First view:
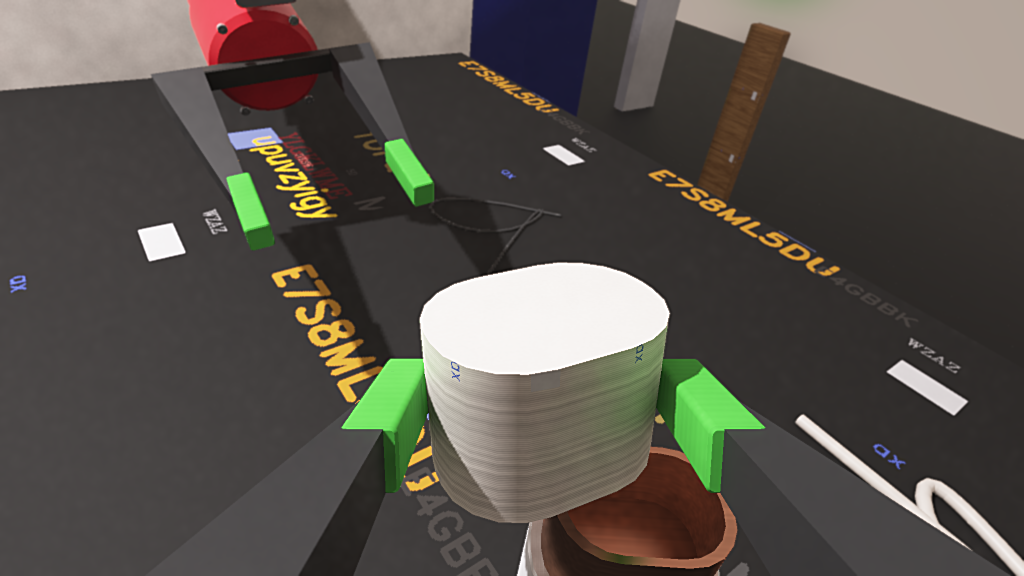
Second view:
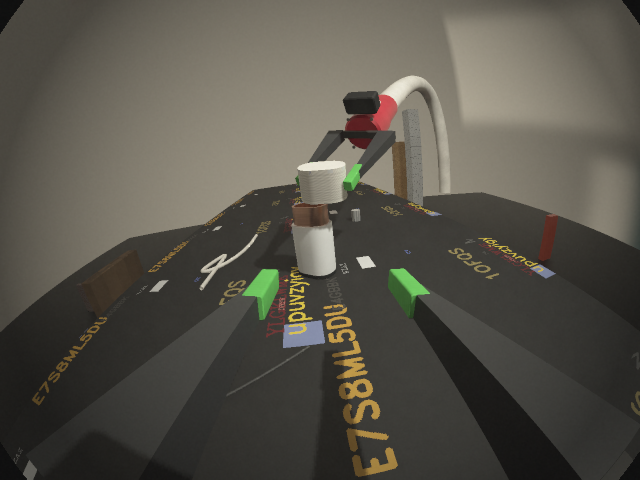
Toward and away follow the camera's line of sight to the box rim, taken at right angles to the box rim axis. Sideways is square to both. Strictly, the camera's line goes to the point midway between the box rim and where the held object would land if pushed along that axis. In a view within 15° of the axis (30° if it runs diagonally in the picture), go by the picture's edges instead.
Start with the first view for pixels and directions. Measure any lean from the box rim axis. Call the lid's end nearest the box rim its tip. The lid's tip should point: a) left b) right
a
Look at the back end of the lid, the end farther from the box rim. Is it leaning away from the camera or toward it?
Away
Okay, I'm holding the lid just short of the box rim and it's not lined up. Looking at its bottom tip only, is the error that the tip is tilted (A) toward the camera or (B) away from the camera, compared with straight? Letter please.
A
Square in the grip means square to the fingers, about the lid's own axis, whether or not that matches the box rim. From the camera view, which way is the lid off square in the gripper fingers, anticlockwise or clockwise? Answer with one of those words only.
anticlockwise
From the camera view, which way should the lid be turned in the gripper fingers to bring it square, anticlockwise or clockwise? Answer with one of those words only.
clockwise
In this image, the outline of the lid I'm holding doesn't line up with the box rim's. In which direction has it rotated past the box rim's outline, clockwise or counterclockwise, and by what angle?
Counterclockwise, 25°.
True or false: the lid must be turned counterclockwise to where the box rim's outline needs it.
False
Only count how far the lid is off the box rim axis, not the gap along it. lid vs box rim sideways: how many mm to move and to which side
25.0 mm, right
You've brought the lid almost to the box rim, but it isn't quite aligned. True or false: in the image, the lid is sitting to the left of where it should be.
True
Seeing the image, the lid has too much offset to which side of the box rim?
The left
